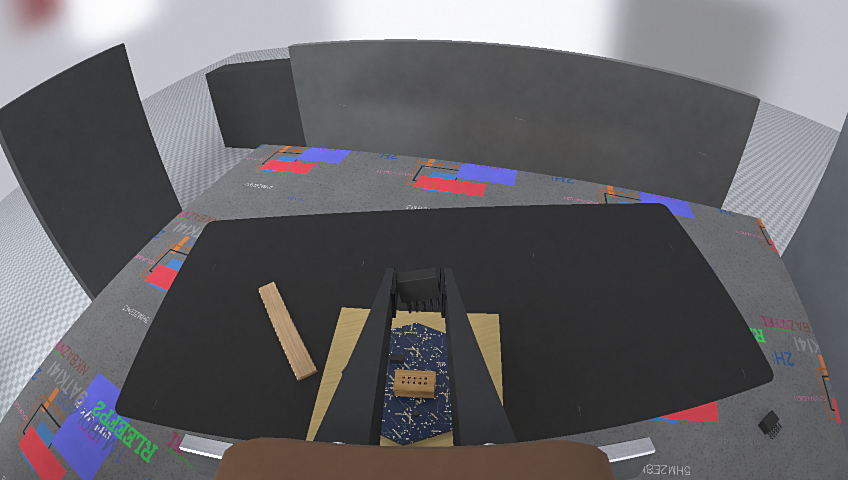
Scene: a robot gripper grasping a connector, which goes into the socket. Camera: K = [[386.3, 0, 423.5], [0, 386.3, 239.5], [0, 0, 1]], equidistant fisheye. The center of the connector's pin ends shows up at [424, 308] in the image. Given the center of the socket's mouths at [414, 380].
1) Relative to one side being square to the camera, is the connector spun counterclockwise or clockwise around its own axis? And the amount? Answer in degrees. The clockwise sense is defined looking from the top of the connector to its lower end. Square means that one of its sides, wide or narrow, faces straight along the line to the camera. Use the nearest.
clockwise, 9.6°
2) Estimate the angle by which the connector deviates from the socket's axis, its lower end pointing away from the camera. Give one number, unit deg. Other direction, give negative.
-12.2
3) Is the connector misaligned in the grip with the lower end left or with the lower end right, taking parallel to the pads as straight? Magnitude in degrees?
right, 10.7°
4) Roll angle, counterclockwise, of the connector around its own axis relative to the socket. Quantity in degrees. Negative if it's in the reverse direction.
4.7
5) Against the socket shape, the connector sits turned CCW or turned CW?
CCW
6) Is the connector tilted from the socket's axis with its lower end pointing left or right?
right
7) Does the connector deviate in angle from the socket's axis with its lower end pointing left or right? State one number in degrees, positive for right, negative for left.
7.7
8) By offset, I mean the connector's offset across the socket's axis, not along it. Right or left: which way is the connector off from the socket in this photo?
It's off to the right.
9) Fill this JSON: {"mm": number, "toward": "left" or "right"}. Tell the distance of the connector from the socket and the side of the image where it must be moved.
{"mm": 8.7, "toward": "left"}
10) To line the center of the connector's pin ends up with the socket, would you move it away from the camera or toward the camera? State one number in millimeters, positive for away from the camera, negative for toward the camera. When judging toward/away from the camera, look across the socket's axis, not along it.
0.9
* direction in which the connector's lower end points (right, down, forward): [0.19, 0.86, 0.47]
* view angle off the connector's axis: 52.1°
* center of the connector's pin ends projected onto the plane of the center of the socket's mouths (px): [428, 380]
